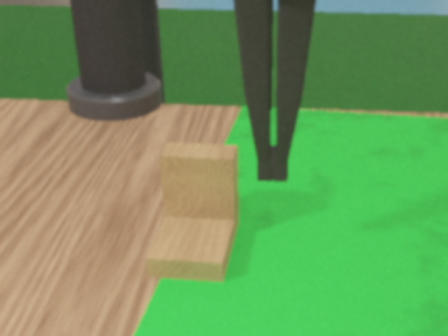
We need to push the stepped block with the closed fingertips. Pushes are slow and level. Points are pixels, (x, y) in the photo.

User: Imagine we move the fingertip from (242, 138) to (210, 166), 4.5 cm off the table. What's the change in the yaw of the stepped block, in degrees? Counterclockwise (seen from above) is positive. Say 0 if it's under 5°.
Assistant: 0
